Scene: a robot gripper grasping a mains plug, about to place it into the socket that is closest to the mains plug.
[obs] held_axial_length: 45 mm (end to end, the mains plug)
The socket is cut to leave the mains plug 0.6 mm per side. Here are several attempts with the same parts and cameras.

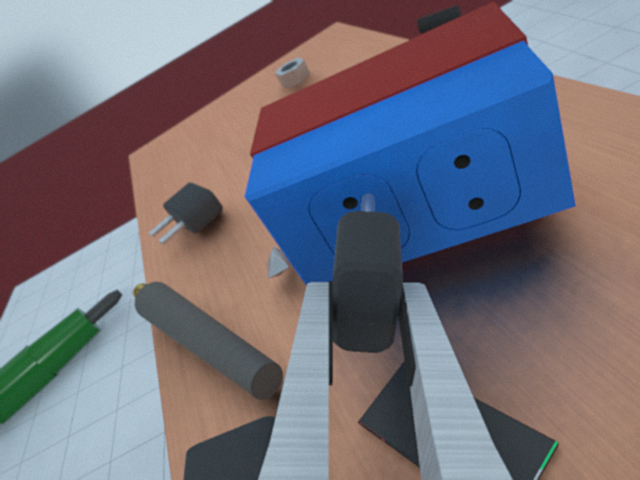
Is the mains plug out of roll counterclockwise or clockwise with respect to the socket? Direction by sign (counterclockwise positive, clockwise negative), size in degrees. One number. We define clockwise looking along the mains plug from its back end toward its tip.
-25
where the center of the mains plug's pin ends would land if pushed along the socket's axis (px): (365,212)
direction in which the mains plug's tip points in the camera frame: [0.08, -0.64, 0.76]

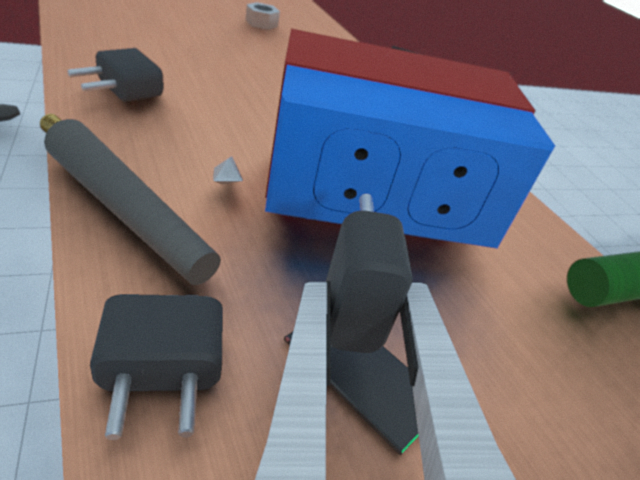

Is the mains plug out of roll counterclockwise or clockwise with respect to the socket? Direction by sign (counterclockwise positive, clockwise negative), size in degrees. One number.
0

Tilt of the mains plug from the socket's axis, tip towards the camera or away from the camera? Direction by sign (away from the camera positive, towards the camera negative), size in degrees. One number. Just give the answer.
0
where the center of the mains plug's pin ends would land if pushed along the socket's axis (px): (355,174)
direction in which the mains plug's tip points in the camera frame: [0.01, -0.64, 0.77]

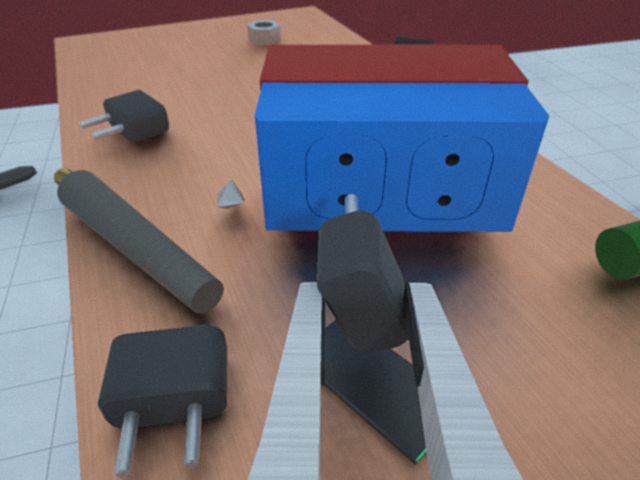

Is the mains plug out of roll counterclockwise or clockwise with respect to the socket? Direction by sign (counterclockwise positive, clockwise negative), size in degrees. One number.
+23

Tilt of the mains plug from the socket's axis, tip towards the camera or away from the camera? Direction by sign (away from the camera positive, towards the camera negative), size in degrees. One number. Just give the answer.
-1
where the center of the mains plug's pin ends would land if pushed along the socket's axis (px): (357,179)
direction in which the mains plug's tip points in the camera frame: [0.03, -0.65, 0.76]

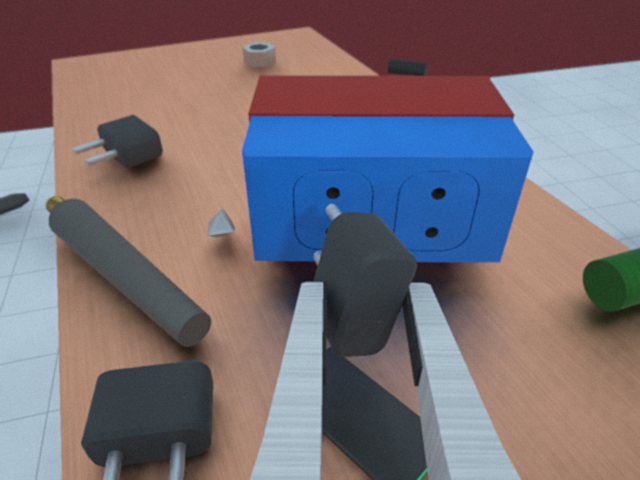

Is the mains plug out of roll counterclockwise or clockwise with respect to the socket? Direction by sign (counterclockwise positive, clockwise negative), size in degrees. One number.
-15

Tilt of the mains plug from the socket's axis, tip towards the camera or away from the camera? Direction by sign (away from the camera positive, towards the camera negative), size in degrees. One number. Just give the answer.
+6
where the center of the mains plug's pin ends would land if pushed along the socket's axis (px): (324,200)
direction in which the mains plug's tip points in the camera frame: [-0.32, -0.52, 0.79]

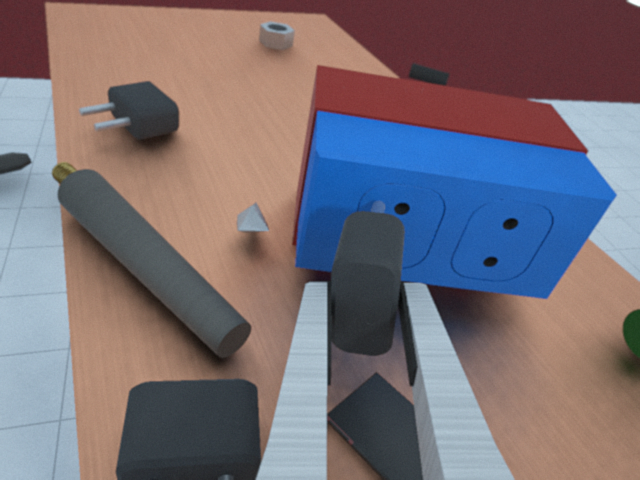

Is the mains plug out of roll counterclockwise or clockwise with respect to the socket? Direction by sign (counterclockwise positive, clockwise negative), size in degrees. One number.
+9

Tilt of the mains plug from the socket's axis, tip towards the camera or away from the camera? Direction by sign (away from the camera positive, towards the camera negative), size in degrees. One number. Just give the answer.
+7
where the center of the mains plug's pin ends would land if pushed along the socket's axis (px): (376,222)
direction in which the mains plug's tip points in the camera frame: [0.18, -0.56, 0.81]

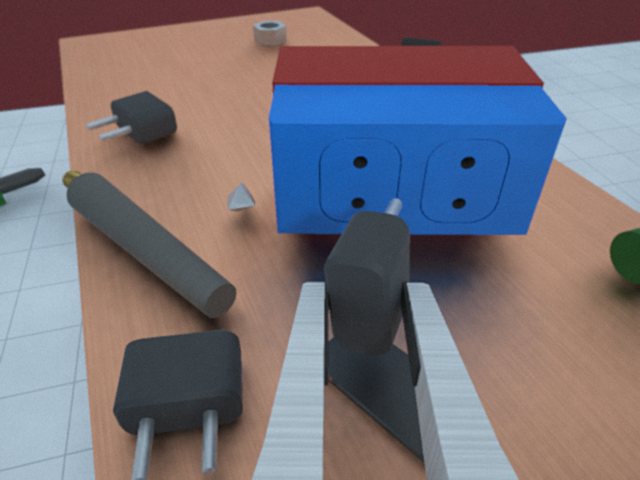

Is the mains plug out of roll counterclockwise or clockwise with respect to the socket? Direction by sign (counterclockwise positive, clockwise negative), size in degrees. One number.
+6

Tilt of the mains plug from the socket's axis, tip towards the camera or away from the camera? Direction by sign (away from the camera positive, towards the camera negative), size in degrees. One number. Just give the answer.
+5
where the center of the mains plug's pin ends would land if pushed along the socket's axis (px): (389,185)
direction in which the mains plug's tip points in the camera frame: [0.37, -0.58, 0.73]

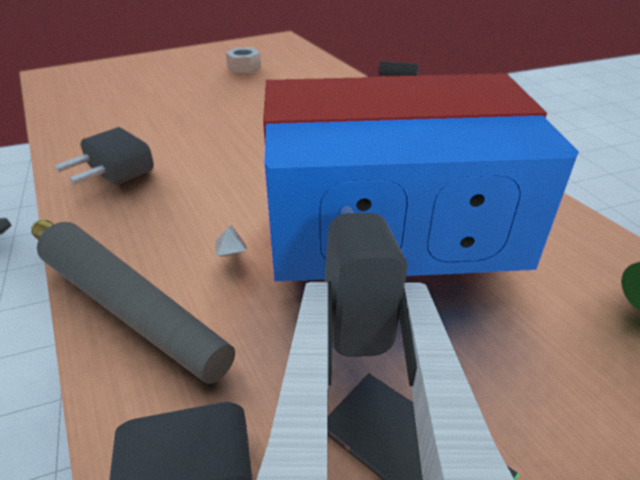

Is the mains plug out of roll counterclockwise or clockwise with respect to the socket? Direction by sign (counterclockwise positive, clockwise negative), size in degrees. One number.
-4

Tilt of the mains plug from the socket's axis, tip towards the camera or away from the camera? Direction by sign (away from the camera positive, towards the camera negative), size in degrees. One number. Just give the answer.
+8
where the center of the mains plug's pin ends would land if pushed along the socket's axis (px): (343,230)
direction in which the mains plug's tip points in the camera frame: [-0.13, -0.49, 0.86]

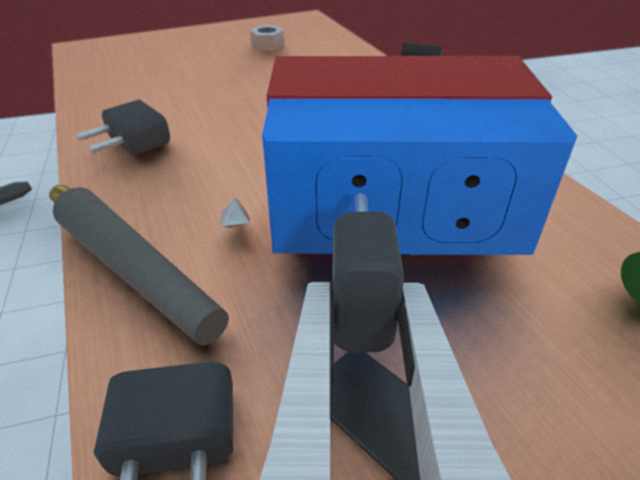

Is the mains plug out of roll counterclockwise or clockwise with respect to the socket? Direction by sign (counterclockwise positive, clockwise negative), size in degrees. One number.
0

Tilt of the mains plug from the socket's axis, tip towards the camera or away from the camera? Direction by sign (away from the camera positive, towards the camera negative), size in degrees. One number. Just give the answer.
0
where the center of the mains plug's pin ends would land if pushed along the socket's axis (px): (357,202)
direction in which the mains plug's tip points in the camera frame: [0.01, -0.64, 0.77]
